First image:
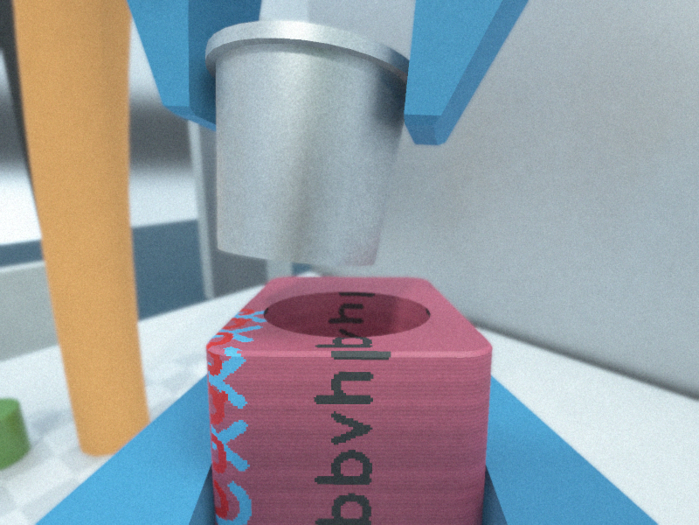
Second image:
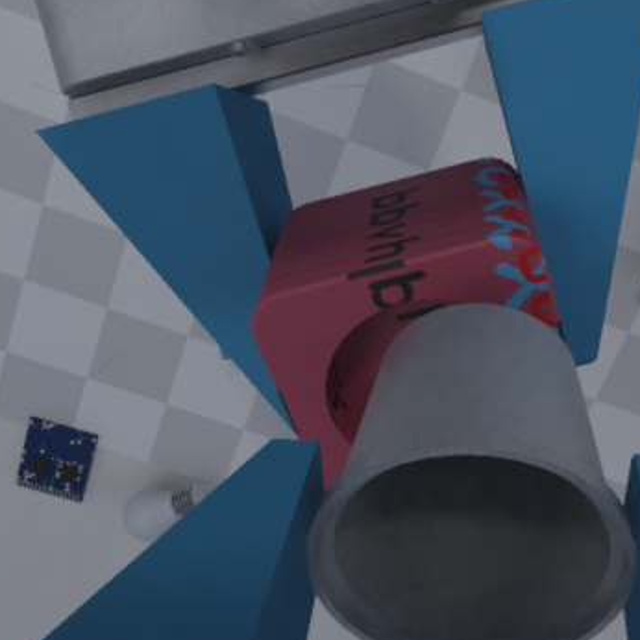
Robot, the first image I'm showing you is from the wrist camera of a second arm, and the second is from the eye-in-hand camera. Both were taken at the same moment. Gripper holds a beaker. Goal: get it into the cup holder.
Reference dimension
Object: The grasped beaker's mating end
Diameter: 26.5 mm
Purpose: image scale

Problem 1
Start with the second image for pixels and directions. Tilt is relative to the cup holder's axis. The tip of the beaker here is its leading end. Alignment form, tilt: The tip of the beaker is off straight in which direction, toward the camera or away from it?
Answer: The tip is off straight by 4° toward the camera.

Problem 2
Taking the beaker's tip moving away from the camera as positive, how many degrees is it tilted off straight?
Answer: -4°

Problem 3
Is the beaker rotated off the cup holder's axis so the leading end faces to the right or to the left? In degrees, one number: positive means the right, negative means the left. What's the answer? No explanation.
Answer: 5

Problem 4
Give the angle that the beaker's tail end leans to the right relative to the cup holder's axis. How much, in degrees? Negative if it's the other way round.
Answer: -5

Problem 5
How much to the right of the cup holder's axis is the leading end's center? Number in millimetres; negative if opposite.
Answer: 7

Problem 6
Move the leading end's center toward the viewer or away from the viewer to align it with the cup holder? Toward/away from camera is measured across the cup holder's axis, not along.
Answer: away
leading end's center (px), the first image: (298, 254)
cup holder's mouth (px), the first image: (347, 309)
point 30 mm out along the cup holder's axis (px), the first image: (347, 150)
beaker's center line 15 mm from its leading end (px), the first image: (307, 165)
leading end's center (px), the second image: (478, 385)
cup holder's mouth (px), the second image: (431, 391)
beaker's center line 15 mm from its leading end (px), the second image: (475, 466)
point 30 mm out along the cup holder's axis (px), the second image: (435, 539)
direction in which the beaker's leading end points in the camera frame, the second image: [0.02, -0.50, 0.87]
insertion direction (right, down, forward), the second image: [-0.07, -0.43, 0.90]
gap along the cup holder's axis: 12 mm
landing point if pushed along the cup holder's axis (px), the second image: (473, 338)
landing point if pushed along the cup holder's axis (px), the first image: (299, 320)

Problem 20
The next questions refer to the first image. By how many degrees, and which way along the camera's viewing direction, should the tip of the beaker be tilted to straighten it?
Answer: 3° away from the camera

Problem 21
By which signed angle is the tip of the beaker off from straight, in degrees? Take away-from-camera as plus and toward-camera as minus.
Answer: -3°
